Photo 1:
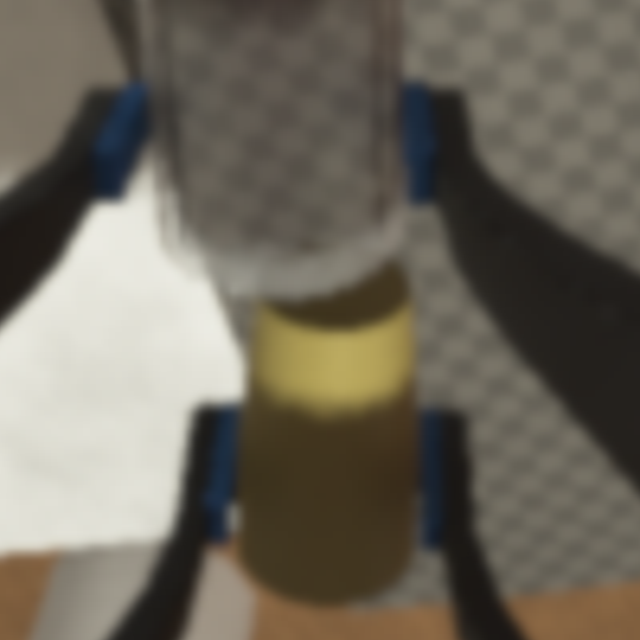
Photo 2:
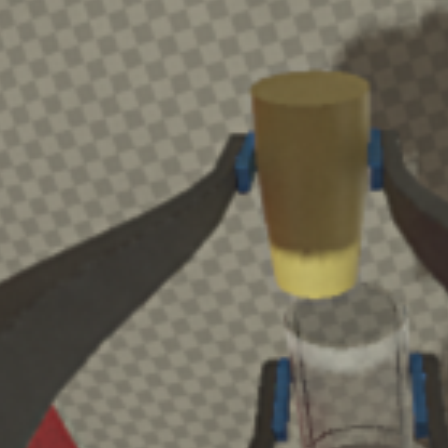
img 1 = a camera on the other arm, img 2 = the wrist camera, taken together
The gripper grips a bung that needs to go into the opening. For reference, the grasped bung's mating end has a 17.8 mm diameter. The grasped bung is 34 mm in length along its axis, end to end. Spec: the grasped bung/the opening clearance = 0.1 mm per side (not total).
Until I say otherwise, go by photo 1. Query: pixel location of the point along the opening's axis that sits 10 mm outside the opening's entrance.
[285, 318]
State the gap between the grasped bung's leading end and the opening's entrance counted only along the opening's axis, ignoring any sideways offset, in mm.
7.1
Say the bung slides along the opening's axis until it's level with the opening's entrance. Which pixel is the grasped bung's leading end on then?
[332, 221]
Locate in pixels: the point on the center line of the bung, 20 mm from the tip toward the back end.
[328, 444]
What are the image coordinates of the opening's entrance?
[281, 229]
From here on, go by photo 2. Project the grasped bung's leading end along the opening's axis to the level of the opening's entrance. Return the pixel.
[320, 309]
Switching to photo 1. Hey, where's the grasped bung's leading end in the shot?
[333, 285]
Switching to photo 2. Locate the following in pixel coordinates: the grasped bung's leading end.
[316, 276]
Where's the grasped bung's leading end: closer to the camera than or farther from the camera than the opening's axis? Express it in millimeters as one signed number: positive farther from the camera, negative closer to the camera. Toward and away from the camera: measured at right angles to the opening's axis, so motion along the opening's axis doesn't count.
1.7
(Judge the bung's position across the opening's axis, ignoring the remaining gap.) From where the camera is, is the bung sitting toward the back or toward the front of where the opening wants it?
back
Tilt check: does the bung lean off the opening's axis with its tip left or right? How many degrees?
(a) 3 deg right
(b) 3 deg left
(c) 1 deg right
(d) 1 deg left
b
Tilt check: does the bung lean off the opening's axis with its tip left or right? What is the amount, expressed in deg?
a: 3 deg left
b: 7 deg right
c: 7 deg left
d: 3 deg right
a
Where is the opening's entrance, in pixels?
[345, 313]
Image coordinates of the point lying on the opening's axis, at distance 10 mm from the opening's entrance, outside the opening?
[341, 264]
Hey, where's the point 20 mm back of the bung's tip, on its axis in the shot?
[312, 170]
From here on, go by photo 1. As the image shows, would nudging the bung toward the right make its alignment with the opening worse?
Yes
